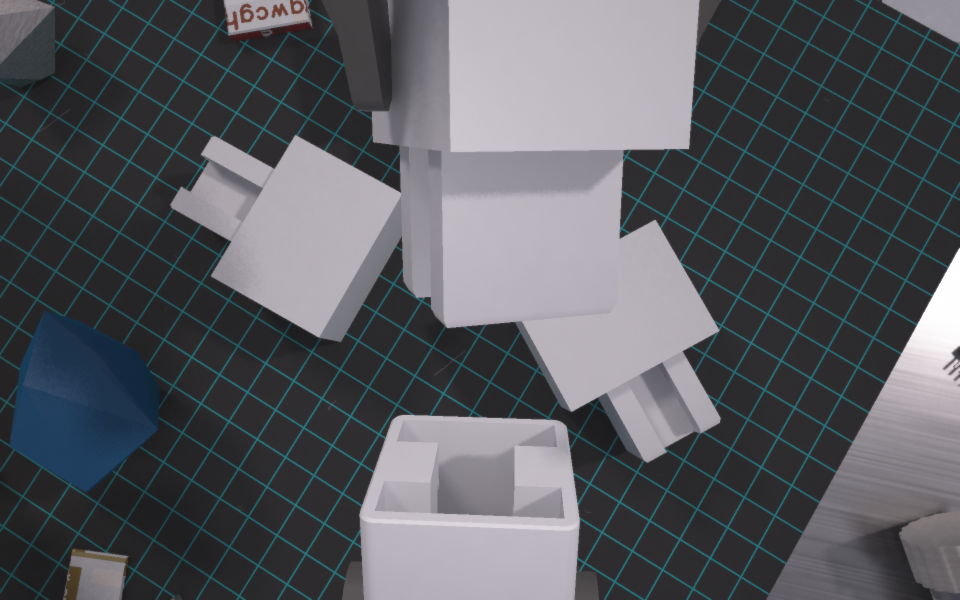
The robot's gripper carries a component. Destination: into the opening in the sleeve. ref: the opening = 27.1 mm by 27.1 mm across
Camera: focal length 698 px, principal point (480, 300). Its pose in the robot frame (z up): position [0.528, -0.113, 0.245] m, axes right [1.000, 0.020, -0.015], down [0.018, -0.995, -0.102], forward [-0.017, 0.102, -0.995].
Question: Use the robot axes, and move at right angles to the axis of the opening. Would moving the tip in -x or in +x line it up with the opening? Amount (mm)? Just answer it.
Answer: 4 mm -x

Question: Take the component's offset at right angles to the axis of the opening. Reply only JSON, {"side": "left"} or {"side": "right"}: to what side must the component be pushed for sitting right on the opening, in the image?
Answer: {"side": "left"}

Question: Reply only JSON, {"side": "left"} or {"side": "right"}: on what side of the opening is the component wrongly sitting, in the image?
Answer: {"side": "right"}

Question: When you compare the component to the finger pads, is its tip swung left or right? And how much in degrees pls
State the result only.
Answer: 1° right

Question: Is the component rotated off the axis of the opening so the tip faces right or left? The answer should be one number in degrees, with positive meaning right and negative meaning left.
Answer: 1

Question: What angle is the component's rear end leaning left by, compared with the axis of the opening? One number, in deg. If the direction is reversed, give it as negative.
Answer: 1

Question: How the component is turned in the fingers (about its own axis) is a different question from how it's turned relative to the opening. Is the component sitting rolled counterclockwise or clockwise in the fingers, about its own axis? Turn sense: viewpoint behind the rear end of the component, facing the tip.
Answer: counterclockwise

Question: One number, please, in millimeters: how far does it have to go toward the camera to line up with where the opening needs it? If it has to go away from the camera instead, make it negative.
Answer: +9 mm

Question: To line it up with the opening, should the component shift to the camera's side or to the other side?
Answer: the camera's side

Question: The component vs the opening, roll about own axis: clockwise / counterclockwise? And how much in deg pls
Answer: 21° counterclockwise

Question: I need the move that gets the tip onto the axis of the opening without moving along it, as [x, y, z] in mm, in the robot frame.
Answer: [-3.9, -3.7, 8.1]

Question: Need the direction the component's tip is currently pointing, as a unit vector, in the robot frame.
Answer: [0.01, -0.94, -0.34]

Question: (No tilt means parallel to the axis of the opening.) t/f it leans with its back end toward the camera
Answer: false

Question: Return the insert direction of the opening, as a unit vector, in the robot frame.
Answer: [0.00, -0.91, -0.42]

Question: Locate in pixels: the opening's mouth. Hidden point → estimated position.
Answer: (474, 463)

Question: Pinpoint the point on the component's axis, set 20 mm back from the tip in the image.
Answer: (502, 174)

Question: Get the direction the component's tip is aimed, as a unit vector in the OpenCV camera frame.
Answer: [0.00, 0.97, 0.24]

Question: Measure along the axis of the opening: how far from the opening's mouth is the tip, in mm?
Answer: 25 mm

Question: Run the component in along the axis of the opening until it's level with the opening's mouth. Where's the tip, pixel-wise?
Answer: (498, 435)
